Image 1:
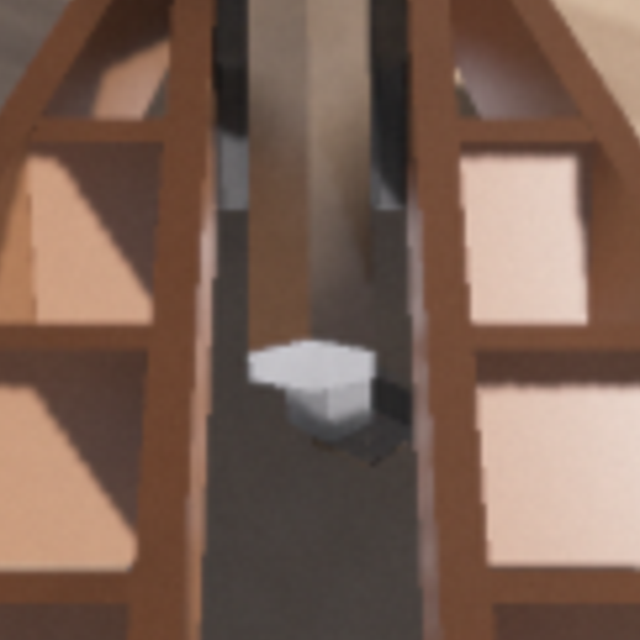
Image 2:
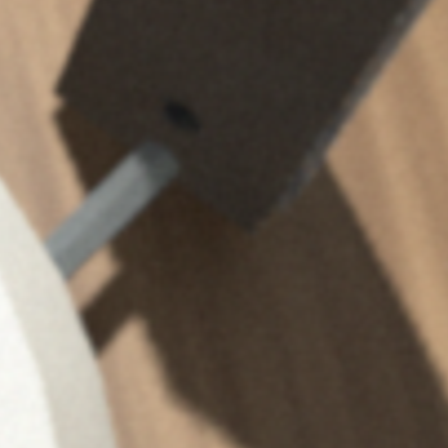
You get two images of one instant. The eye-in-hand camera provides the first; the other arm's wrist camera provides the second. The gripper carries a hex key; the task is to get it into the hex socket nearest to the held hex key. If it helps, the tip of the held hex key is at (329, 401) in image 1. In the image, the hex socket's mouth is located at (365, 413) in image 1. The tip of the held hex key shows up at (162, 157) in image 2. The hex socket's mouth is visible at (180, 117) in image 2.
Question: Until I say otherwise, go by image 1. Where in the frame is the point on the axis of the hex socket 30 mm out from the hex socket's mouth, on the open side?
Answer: (300, 160)
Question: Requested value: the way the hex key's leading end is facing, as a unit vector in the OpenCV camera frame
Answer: [0.02, 0.45, 0.90]
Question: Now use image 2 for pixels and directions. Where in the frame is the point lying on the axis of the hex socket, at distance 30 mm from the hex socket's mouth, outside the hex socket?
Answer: (30, 307)
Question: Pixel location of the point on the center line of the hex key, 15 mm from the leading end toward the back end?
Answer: (78, 238)
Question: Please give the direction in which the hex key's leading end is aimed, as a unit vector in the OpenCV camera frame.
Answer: [0.70, -0.61, 0.37]
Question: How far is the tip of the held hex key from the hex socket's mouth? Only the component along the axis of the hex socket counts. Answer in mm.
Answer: 6.6 mm
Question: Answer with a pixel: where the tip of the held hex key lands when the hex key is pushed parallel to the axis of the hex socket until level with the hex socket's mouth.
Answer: (194, 116)
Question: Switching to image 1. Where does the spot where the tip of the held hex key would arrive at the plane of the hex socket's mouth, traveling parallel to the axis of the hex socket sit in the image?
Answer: (343, 451)
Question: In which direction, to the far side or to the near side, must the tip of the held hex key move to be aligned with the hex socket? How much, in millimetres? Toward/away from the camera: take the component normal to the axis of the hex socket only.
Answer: far side, 2.1 mm
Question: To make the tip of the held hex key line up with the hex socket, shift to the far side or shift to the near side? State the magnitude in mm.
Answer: far side, 2.1 mm
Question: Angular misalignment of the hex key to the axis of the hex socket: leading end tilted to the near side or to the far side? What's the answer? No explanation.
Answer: far side
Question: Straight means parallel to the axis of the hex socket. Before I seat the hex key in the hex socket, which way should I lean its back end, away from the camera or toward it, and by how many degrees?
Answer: Away from the camera, by 8 degrees.
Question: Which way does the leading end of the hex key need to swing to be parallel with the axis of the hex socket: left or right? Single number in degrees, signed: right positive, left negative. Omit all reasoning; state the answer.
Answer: 5
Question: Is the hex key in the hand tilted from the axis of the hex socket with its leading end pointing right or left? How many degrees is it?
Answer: left, 5°
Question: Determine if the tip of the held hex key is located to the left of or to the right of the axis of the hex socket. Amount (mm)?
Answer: left, 1.9 mm
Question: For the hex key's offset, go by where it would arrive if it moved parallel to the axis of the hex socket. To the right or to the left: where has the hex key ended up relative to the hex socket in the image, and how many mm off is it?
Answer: To the left, 1.9 mm
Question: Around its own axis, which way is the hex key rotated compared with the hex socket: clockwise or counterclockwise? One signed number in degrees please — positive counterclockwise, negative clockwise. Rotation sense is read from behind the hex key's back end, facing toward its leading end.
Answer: 0
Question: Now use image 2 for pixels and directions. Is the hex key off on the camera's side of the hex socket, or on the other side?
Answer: the camera's side
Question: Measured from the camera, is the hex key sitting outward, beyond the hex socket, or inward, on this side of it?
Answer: Inward
